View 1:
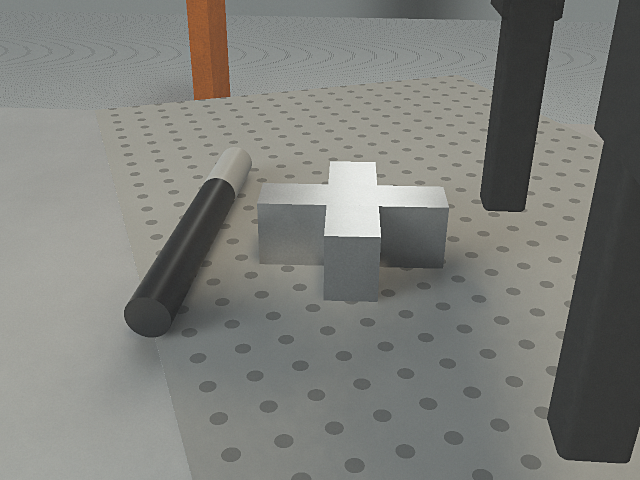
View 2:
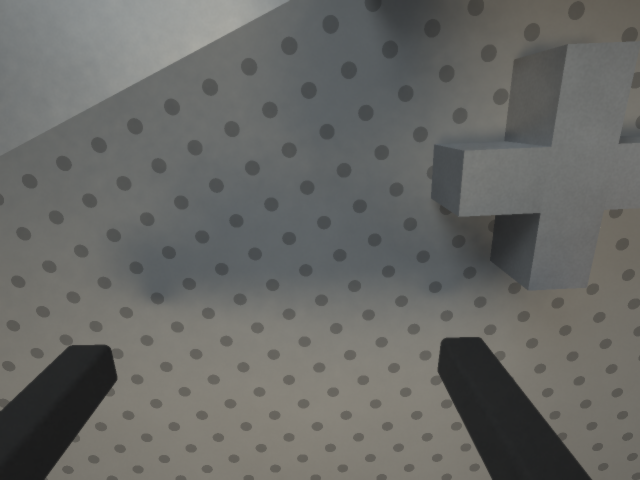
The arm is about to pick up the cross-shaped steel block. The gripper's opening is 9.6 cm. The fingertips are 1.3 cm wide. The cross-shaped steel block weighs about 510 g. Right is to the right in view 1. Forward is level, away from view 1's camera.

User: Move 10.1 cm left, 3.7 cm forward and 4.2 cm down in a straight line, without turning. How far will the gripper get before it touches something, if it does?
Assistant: About 4.0 cm
